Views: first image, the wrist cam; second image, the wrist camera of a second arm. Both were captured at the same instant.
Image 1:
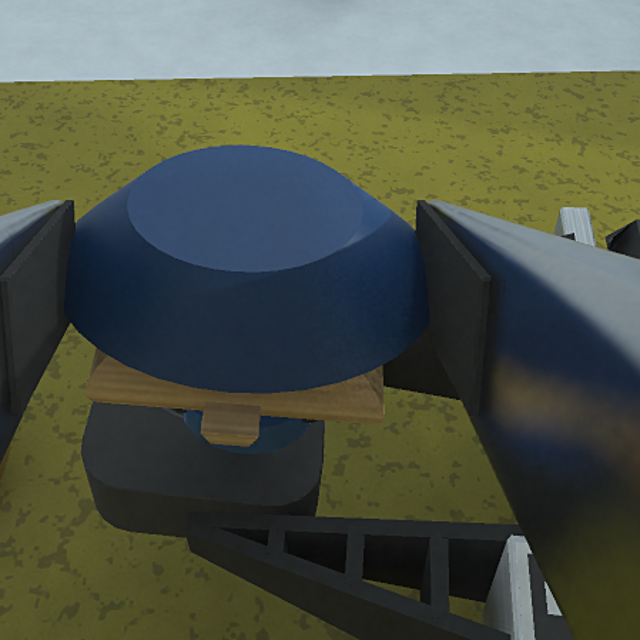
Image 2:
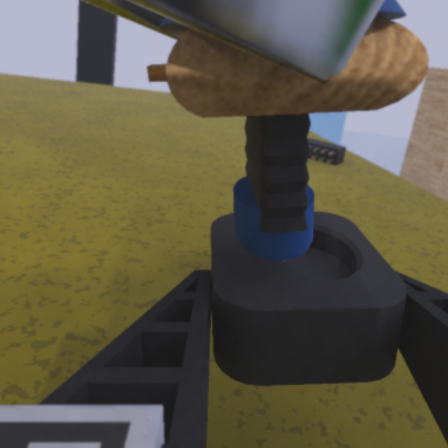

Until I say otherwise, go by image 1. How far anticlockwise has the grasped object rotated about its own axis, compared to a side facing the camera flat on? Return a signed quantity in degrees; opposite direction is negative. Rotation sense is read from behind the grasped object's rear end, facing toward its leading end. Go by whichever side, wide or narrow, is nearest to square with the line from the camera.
-6
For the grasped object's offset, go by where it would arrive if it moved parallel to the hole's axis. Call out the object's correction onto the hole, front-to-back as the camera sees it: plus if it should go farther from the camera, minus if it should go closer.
+12 mm
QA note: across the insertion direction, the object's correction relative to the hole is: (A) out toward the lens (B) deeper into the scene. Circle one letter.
B
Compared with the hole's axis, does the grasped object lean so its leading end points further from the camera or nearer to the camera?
further
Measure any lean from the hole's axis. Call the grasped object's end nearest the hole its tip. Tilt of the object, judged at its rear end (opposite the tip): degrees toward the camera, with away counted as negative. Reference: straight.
2°
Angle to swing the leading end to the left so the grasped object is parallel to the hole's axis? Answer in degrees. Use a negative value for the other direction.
0
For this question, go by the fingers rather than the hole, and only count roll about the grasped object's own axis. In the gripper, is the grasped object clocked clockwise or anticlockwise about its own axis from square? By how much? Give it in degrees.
5 deg clockwise
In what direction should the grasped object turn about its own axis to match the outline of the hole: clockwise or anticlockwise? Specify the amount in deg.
1 deg clockwise
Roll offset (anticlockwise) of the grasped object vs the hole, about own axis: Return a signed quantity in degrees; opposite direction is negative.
1
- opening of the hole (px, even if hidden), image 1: [211, 377]
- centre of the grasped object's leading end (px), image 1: [246, 414]
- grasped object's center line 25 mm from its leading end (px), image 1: [245, 326]
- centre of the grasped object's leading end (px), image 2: [272, 233]
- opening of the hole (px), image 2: [316, 247]
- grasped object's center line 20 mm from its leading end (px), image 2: [272, 132]
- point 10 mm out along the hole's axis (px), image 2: [319, 205]
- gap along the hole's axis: 7 mm
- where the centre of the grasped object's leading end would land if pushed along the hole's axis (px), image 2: [270, 267]
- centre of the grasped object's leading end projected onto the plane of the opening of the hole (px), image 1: [246, 437]
